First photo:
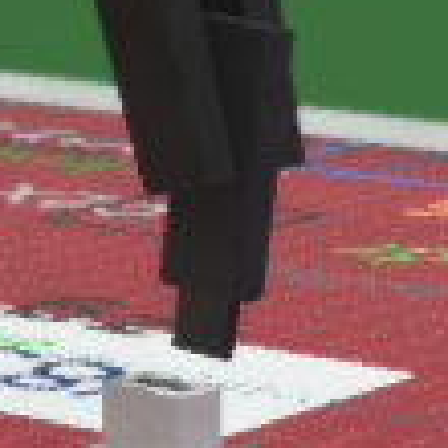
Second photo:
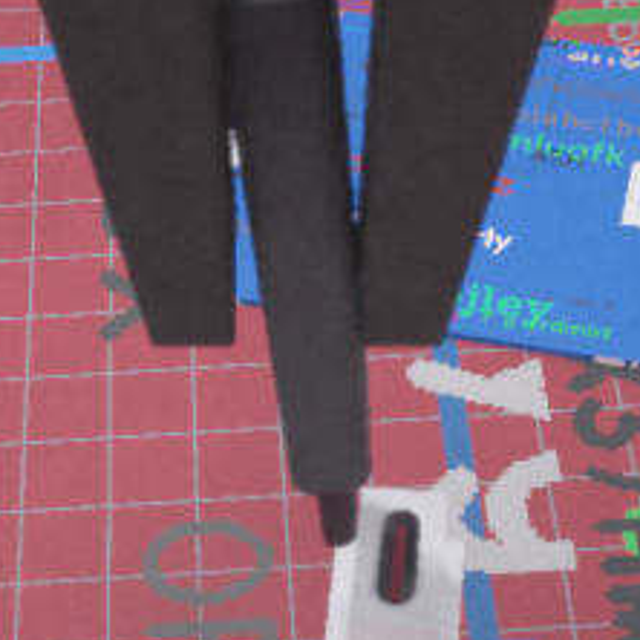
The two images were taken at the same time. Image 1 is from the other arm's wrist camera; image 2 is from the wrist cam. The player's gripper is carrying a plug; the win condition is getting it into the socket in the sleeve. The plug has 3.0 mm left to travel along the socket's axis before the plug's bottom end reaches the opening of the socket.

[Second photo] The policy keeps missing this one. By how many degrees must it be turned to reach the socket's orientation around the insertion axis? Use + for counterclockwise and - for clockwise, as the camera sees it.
-6°

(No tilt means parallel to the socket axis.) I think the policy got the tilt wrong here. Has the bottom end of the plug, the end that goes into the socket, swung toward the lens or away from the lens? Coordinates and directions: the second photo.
toward

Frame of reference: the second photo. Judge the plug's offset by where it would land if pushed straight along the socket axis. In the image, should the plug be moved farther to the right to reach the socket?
Yes

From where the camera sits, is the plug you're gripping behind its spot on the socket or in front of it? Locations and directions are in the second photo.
Behind

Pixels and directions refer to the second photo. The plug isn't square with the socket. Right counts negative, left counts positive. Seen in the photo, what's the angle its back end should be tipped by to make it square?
-6°

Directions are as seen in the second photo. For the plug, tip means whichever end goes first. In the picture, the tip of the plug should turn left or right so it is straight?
left

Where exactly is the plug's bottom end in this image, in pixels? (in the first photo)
[202, 354]

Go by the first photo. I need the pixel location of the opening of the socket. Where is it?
[161, 384]

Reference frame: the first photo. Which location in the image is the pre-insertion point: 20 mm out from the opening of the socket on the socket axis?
[160, 202]

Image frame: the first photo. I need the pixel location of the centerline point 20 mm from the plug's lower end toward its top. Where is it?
[224, 174]

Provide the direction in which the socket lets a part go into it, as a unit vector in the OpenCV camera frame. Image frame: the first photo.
[-0.02, 0.96, 0.28]

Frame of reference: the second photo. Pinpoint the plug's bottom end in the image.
[339, 506]

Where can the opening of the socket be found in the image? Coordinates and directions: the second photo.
[398, 556]

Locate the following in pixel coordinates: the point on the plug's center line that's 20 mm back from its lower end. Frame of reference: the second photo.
[310, 256]

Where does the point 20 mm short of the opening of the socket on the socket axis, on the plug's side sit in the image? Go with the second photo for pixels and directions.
[417, 340]

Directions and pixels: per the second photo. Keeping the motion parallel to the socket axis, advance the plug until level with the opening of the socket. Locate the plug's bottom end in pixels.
[339, 533]

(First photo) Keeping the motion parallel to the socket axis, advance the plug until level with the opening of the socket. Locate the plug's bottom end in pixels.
[202, 380]
